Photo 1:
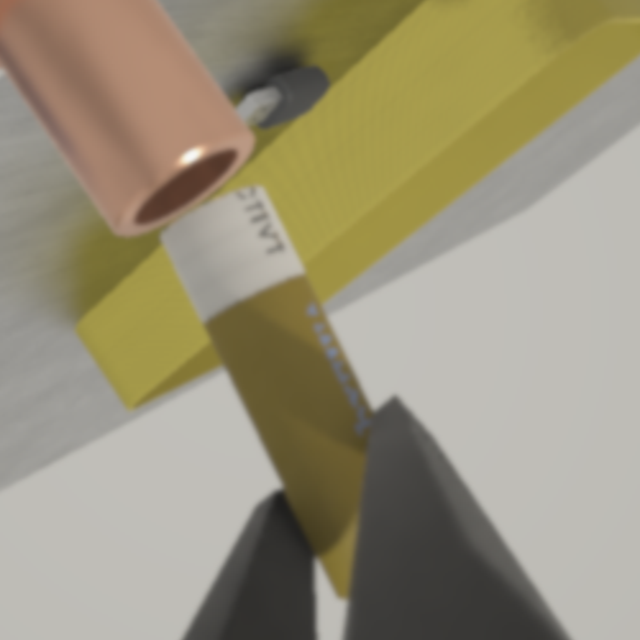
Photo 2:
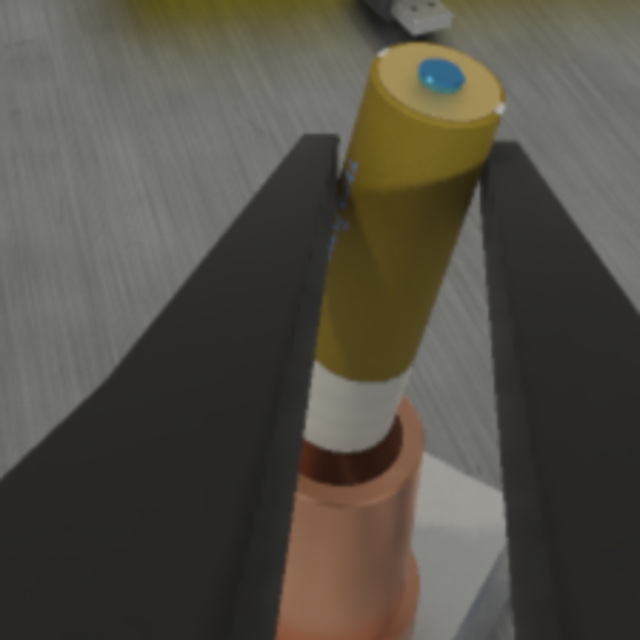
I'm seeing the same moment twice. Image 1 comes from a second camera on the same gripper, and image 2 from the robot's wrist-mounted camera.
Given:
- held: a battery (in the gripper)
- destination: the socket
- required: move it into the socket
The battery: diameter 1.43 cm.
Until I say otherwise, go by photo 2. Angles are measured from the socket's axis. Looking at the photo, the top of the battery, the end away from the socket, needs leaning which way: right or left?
left
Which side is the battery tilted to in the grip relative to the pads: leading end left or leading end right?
Left
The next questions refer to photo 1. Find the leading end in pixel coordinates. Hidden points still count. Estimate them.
(210, 210)
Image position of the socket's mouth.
(186, 187)
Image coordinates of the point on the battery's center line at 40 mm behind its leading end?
(353, 499)
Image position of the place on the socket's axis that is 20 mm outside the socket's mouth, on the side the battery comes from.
(277, 317)
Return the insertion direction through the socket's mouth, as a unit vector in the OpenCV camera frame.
[-0.57, -0.81, 0.12]
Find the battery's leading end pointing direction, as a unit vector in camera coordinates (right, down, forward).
[-0.44, -0.89, 0.07]
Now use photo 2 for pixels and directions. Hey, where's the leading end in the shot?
(335, 404)
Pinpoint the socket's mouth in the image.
(339, 431)
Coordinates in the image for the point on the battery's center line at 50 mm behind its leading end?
(439, 80)
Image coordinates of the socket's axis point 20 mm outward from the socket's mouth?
(349, 315)
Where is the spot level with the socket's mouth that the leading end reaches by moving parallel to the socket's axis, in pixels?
(333, 427)
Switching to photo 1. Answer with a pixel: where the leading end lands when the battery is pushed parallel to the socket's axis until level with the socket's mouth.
(192, 184)
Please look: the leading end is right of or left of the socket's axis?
Right
